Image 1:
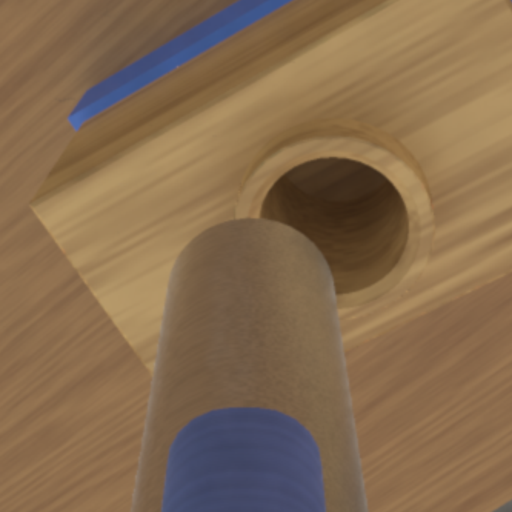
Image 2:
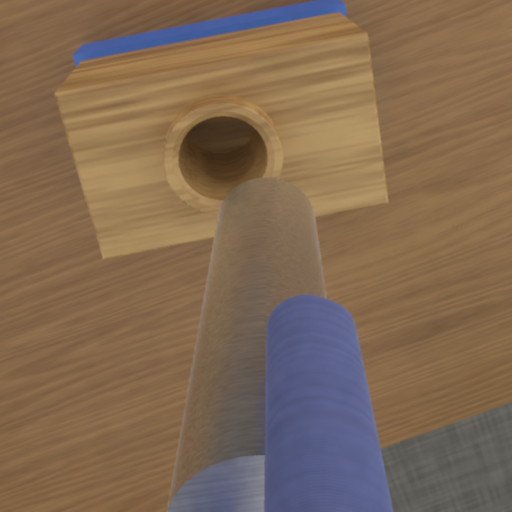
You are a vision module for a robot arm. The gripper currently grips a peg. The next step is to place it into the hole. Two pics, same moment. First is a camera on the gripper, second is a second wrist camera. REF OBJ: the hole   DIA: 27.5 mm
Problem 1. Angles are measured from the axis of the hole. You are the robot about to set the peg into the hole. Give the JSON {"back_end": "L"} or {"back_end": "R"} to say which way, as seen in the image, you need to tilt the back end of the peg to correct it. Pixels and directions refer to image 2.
{"back_end": "R"}
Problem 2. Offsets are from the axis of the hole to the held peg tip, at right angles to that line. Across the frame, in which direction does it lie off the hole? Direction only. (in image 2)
right
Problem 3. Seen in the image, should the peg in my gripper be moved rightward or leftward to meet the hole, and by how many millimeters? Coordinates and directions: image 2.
Leftward, 10 mm
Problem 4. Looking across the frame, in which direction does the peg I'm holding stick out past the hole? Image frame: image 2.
To the right.
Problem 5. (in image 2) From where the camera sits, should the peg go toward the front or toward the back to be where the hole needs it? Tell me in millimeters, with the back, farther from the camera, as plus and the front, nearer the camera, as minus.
-8 mm
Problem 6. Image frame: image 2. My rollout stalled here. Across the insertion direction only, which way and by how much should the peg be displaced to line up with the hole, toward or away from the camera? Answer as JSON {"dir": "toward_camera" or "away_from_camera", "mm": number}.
{"dir": "toward_camera", "mm": 8}
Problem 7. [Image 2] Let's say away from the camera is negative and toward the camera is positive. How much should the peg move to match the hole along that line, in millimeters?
+8 mm
